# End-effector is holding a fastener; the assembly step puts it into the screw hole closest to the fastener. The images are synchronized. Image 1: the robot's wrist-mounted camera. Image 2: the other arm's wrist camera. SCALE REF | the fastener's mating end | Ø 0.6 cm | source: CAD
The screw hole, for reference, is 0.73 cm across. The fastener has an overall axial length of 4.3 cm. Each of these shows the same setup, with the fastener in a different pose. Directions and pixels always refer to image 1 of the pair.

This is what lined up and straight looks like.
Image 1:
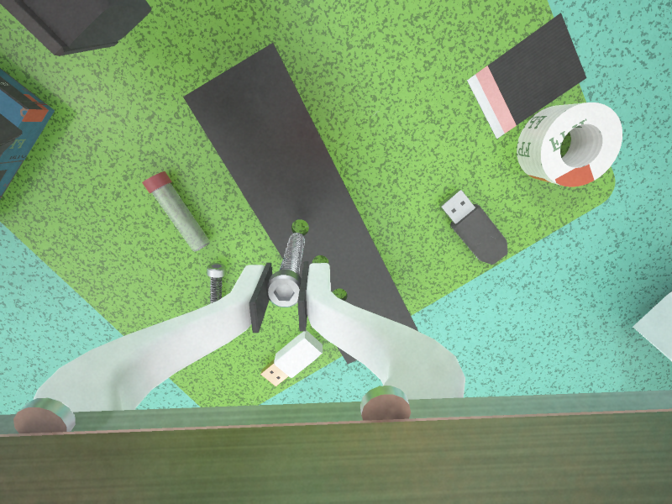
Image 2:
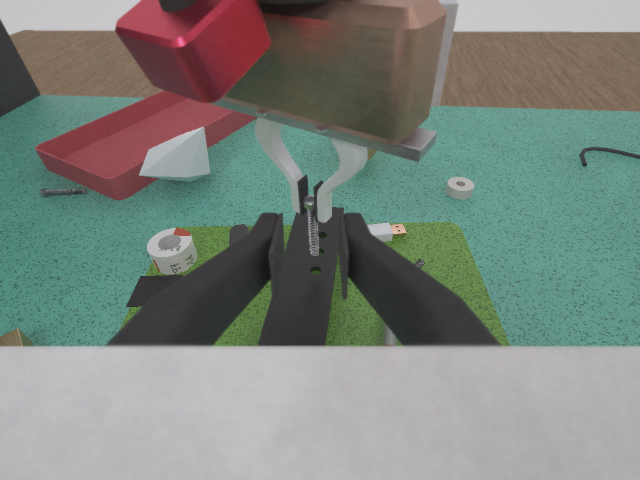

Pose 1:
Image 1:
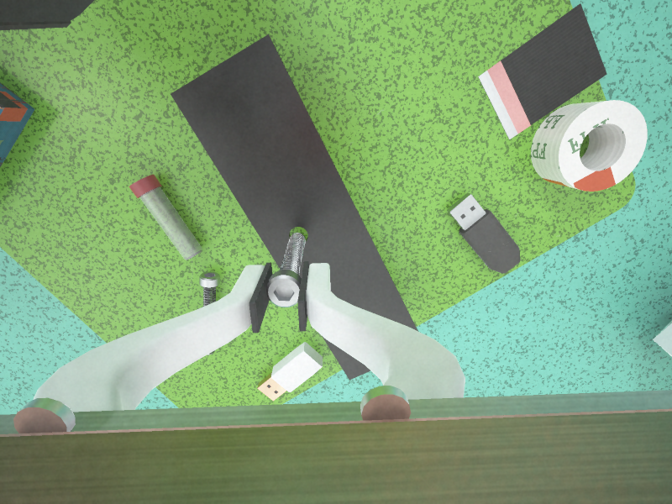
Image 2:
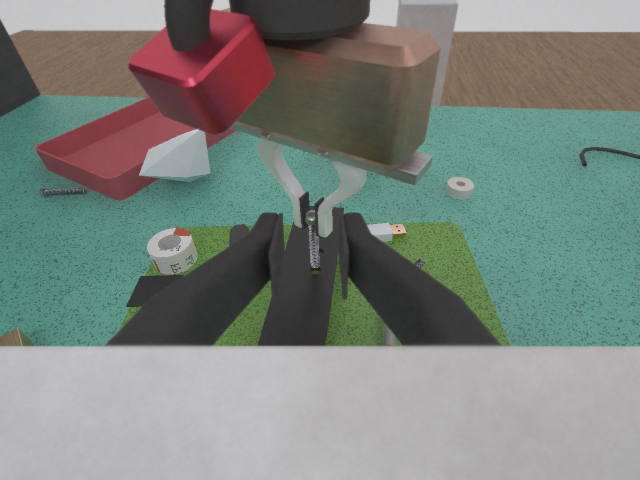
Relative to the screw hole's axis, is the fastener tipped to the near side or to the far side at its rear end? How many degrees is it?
far side, 0.1 degrees
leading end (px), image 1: x=297, y=239
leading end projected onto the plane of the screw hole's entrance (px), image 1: x=298, y=236

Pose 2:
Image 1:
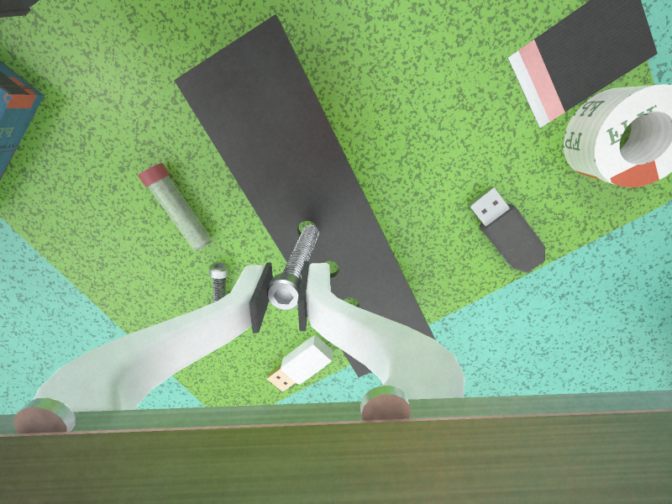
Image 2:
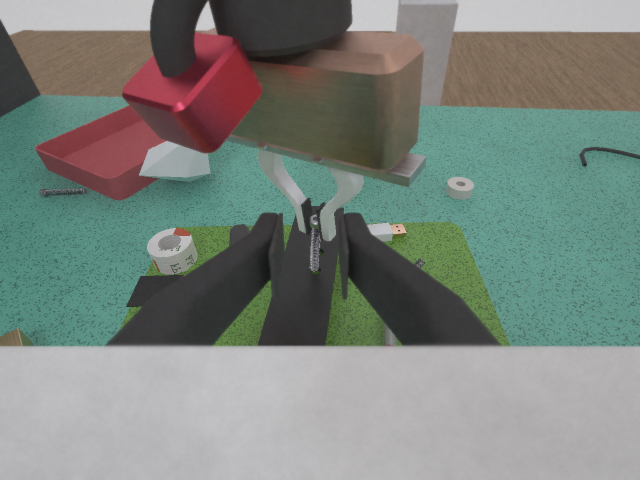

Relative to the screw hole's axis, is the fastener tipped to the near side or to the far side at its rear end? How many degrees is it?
far side, 4.1 degrees
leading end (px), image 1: x=311, y=231
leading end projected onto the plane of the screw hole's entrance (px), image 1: x=311, y=231

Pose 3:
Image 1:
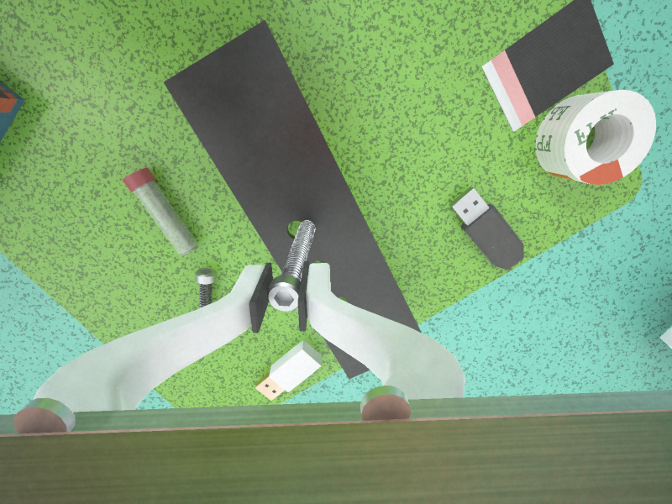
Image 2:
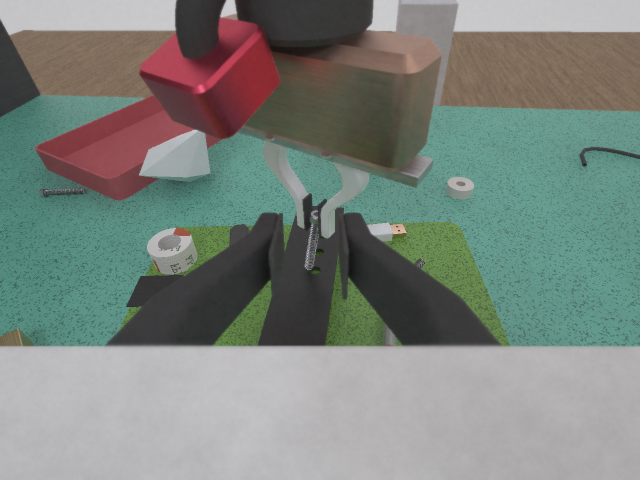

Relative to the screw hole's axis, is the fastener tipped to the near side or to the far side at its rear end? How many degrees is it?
far side, 10.3 degrees
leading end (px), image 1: x=307, y=227
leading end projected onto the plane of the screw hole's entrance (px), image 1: x=307, y=225

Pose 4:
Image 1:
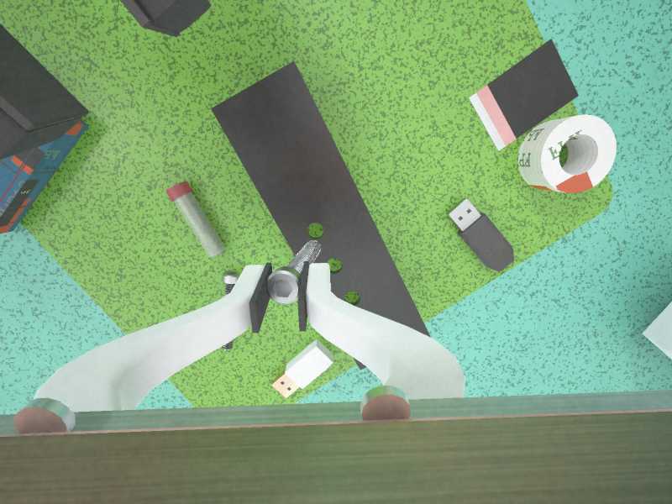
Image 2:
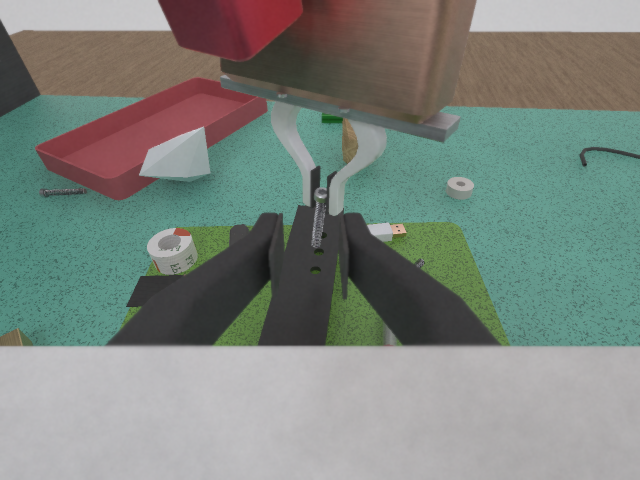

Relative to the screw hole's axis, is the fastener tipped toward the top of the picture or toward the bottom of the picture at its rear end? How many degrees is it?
down, 0.6 degrees
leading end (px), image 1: x=313, y=247
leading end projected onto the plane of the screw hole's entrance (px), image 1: x=315, y=235
